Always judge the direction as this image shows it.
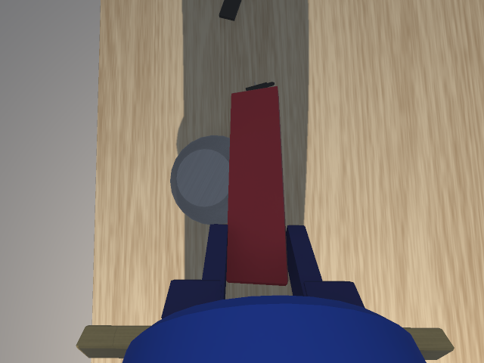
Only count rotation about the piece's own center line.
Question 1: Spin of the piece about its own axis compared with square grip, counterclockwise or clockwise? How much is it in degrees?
Counterclockwise, 15°
